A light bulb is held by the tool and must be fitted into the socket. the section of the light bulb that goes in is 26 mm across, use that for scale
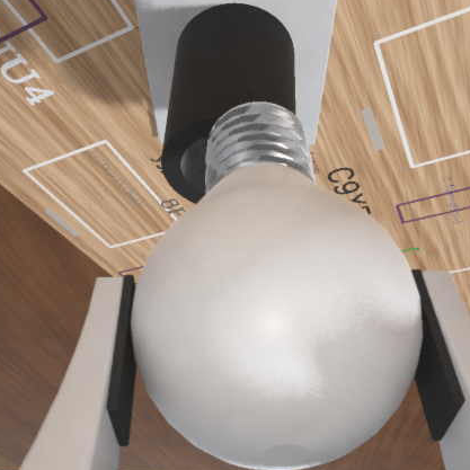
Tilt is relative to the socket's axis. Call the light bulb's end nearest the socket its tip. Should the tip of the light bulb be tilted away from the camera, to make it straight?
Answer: No
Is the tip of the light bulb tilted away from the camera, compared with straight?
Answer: Yes
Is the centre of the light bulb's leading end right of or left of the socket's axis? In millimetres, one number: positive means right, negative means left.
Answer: 7.1
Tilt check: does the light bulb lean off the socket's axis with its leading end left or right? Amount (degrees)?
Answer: Left, 4°
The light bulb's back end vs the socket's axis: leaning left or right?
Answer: Right
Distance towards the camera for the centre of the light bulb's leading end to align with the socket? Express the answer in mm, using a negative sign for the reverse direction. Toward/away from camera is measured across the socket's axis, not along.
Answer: -15.9
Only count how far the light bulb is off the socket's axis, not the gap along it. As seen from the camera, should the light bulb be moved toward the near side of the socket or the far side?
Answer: far
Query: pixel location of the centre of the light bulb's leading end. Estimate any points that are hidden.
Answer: (256, 144)
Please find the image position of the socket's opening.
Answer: (228, 168)
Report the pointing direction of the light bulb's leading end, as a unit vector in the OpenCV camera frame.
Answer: [-0.01, -0.75, 0.66]
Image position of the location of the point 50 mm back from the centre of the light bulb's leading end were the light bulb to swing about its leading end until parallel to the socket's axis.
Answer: (251, 320)
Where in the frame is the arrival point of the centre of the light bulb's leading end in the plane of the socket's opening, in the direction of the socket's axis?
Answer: (256, 127)
